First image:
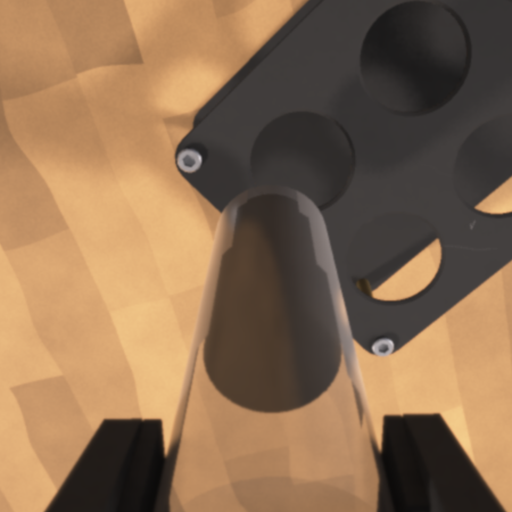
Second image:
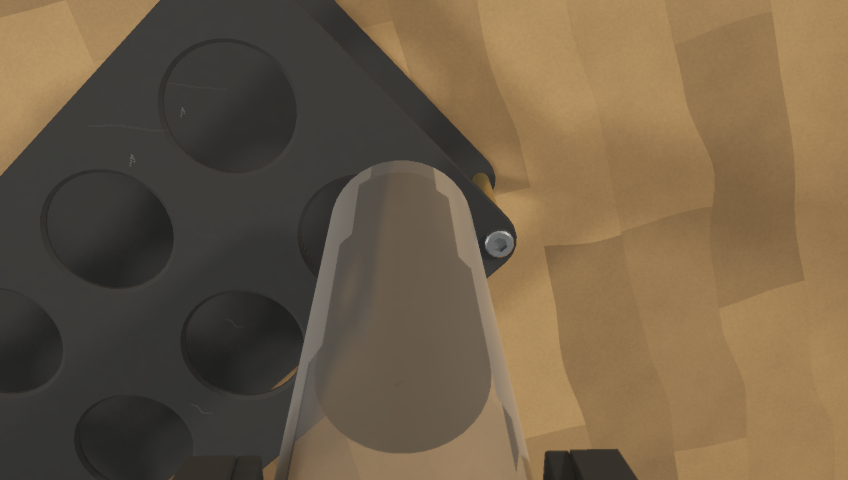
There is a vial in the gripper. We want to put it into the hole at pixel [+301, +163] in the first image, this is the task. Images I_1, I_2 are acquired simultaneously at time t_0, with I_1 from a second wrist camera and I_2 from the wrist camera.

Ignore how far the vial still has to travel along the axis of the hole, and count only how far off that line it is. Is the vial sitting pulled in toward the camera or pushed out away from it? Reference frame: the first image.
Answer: Pushed out away from the camera, 12.0 mm.
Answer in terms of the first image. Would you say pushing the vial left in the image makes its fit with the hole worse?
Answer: Yes
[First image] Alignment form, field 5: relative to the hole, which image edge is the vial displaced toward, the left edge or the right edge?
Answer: Left edge
